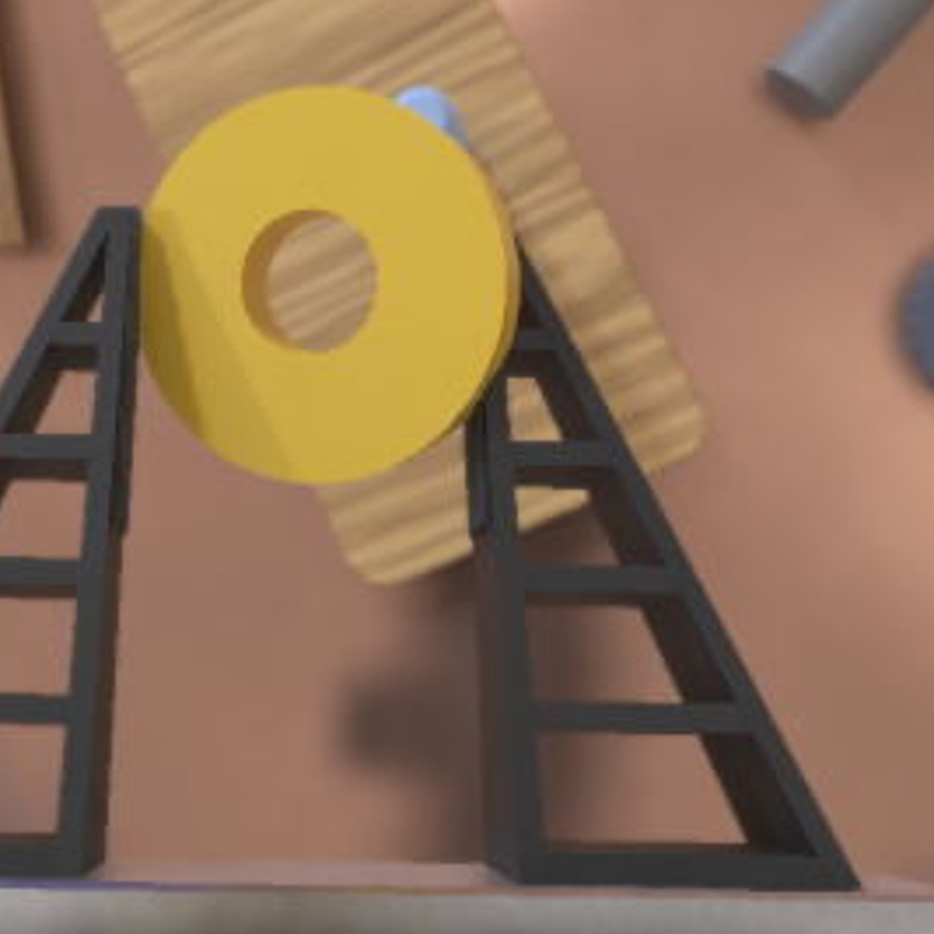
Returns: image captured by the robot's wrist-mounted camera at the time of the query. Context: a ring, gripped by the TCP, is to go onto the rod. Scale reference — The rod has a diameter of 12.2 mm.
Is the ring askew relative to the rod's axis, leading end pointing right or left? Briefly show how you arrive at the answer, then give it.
Leading end at [331, 285]
10 mm back along its center line: [294, 279]
If it were straight, that would be at [310, 283]
The difference has a component of 17.1 px left
At about 11.05 px/mm, that's 17.1 / 11.05 = 1.5 mm
Its back end leans asin(1.5 / 10) = 9° that way, so its leading end points right
Answer: right
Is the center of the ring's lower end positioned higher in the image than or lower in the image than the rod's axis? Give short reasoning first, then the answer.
Leading end at [331, 285], rod at [420, 120]
Gap along the axis ≈ 90.3 mm
Pushed straight on, it lands at [426, 292]
Its miss has a component of 172.4 px toward the bottom of the picture
Scale that way ≈ 5.8 px/mm
Offset = 172.4 / 5.8 = 29.7 mm
Answer: lower
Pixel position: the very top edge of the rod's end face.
[420, 96]
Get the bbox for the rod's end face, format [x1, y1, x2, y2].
[396, 96, 443, 143]
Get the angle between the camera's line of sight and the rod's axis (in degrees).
11
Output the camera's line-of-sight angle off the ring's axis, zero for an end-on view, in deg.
20
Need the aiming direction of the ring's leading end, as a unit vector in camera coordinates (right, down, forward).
[0.38, 0.09, 0.92]
